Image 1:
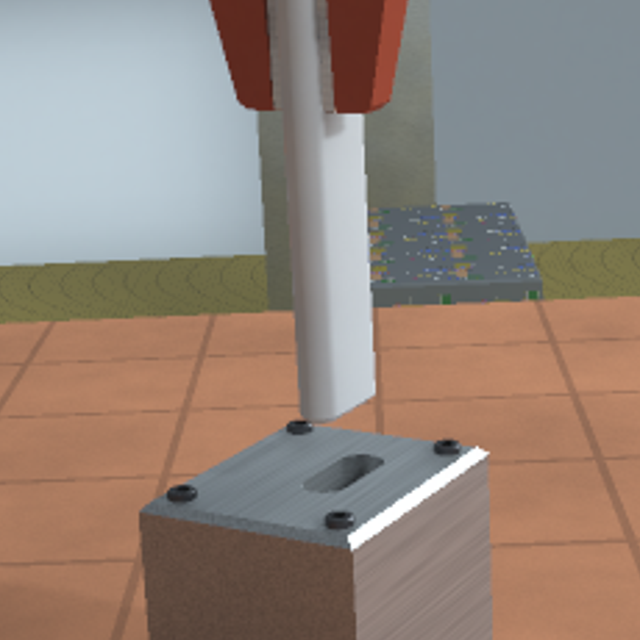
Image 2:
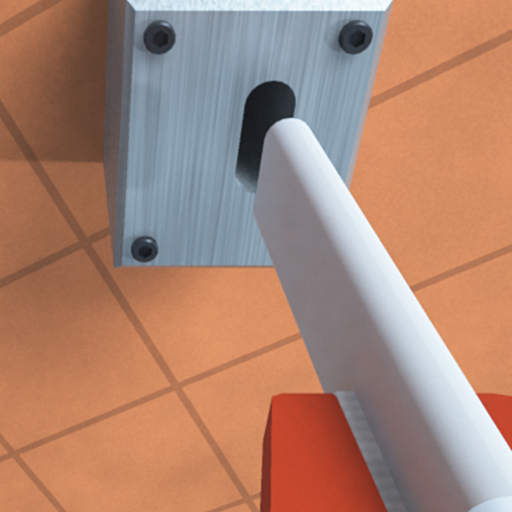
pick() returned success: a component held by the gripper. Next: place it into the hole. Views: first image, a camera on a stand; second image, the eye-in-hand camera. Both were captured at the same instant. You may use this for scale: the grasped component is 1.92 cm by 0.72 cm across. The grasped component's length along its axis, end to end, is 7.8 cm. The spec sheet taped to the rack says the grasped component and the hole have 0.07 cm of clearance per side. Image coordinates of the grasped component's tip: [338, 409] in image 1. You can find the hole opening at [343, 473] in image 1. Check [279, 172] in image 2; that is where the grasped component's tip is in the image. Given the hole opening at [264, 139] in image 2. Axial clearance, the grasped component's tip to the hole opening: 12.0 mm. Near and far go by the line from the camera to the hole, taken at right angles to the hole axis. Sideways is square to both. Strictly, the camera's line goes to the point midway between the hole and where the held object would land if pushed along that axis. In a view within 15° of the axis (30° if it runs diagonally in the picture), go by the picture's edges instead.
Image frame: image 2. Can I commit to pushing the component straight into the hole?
Yes. It's lined up and straight, so slide it straight in.
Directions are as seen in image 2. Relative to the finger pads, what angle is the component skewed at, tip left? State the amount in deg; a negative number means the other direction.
0
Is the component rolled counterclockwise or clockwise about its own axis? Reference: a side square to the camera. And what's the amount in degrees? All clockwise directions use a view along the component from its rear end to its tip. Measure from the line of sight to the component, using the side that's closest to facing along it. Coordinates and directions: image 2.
32 degrees clockwise
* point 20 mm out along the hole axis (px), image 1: [337, 365]
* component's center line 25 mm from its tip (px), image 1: [331, 271]
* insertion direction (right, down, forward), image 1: [0.05, 0.96, 0.26]
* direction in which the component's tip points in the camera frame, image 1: [0.05, 0.96, 0.26]
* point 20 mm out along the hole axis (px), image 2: [291, 192]
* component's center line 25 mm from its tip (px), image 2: [319, 253]
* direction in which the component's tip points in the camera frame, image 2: [0.00, -0.59, 0.81]
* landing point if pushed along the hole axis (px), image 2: [264, 141]
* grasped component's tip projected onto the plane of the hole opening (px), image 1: [341, 473]
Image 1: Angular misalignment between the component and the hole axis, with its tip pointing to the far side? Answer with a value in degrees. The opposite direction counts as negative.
0
